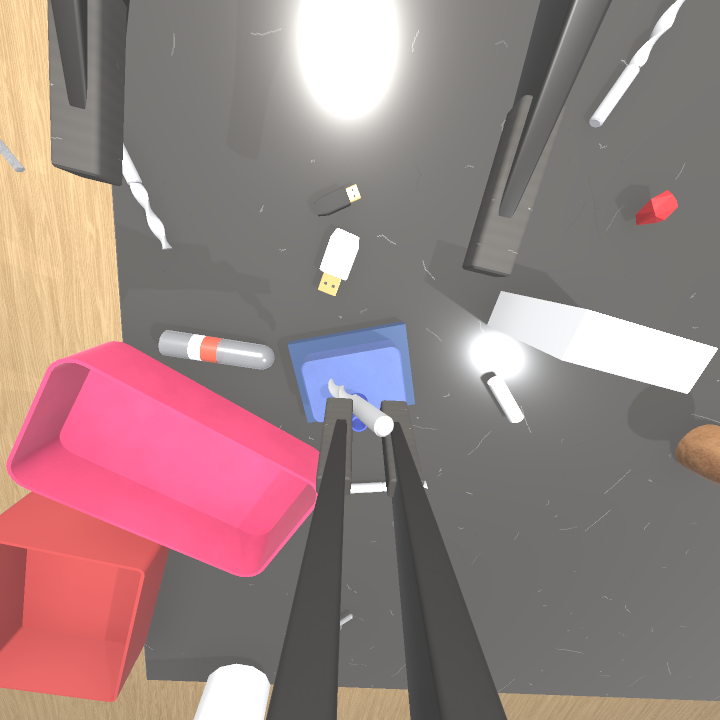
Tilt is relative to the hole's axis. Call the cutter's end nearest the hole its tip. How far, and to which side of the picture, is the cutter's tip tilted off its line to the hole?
18° to the left
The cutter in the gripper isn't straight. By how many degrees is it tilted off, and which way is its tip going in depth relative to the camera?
11°, tip away from the camera
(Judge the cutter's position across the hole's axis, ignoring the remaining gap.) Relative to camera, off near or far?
Near
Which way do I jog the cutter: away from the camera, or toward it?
away
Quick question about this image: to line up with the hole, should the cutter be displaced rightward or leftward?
It should be displaced rightward.
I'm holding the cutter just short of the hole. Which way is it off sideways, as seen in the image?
Left.
